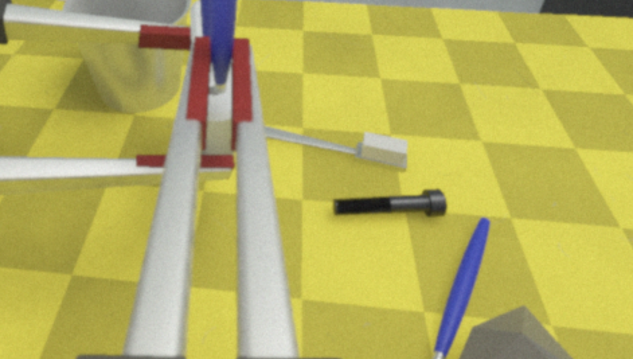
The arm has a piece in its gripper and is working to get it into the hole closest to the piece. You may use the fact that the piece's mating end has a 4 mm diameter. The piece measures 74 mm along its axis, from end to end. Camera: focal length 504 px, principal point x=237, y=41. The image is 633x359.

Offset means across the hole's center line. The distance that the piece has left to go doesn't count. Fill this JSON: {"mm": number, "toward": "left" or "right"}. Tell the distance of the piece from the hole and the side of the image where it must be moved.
{"mm": 2.2, "toward": "left"}
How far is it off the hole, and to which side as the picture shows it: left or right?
2.2 mm to the right
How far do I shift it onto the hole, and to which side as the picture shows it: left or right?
2.2 mm to the left
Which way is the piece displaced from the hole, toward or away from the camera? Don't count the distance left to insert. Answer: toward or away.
toward
